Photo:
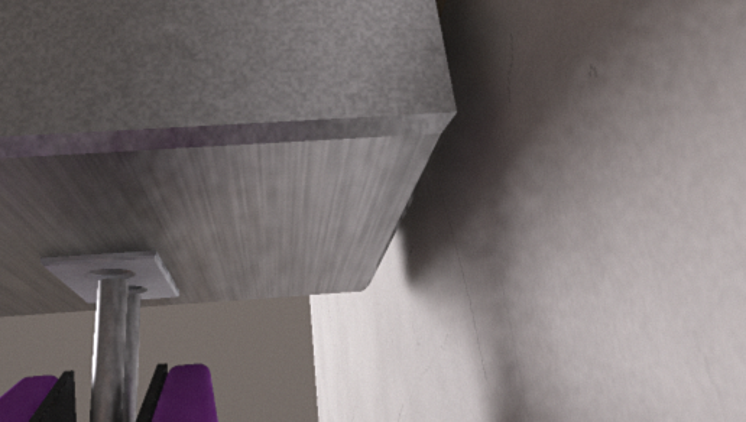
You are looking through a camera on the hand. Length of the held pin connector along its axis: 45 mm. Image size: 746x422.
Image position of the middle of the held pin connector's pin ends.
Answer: (120, 289)

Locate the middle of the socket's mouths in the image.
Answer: (117, 283)

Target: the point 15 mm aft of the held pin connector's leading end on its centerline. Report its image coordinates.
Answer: (115, 385)

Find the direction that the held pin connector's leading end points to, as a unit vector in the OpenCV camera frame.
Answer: [-0.07, -0.88, 0.47]

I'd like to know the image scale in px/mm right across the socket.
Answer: 6.1

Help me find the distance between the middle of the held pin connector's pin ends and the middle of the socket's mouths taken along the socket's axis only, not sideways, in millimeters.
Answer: 1.1 mm

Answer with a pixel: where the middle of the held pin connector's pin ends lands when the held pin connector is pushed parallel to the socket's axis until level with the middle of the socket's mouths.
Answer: (120, 282)

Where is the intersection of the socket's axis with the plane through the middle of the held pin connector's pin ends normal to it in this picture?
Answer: (117, 289)

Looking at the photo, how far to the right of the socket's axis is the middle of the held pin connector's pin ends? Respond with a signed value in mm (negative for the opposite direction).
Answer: 0.6

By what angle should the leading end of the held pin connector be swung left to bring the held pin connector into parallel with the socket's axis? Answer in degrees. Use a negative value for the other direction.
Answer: 0
